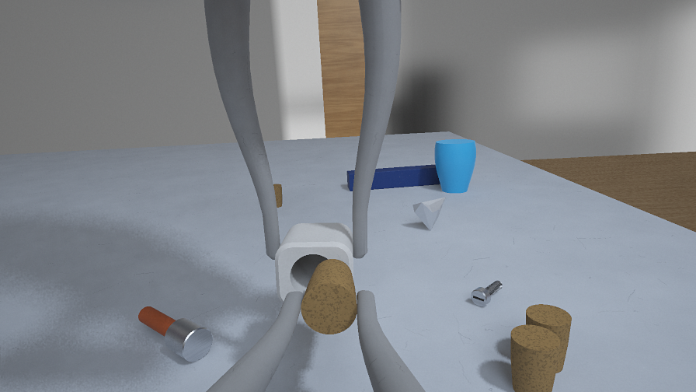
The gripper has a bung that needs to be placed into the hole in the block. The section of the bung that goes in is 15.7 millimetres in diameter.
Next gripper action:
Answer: Swing the bung's back end 2 deg nearer to the camera, pivoting on its leading end. Shift the bung 7 mm to the left and 2 mm further from the camera. Then guide it straight in.

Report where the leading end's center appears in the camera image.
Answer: x=332, y=277

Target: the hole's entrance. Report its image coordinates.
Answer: x=313, y=276

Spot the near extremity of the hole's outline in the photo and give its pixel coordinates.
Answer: x=317, y=254

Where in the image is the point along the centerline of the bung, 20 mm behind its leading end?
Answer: x=329, y=305

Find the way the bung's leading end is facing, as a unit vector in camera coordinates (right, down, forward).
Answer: [0.01, -0.23, 0.97]

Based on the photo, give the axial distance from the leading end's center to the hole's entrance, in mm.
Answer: 1 mm

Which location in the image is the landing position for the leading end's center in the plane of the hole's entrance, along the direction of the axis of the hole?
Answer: x=333, y=275

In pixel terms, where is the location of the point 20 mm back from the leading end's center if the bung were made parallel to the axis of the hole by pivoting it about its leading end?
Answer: x=329, y=302

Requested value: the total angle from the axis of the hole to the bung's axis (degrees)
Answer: 2 deg
